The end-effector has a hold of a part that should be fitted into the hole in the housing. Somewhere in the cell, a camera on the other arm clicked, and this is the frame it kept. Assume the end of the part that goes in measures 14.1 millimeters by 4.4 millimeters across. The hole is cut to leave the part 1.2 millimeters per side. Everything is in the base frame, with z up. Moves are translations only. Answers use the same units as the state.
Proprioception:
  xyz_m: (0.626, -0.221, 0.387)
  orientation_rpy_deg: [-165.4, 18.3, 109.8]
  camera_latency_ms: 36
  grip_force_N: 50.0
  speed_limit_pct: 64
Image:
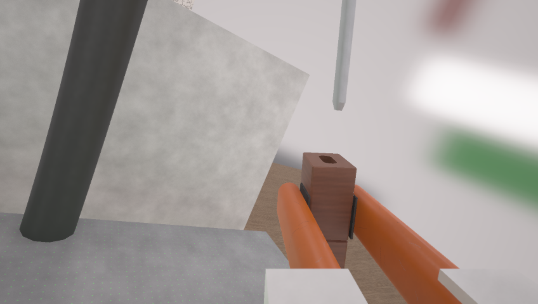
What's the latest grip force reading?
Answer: 50.0 N
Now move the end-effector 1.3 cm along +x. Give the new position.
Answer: (0.639, -0.221, 0.387)
